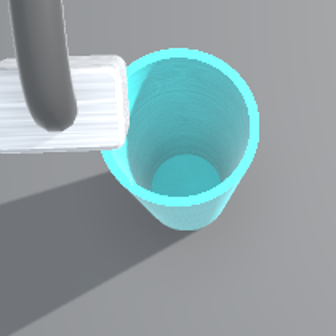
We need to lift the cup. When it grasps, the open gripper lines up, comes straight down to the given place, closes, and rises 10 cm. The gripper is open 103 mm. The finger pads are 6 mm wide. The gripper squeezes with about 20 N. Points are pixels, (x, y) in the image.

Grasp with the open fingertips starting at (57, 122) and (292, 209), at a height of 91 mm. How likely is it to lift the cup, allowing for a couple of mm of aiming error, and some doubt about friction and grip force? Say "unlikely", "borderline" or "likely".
likely
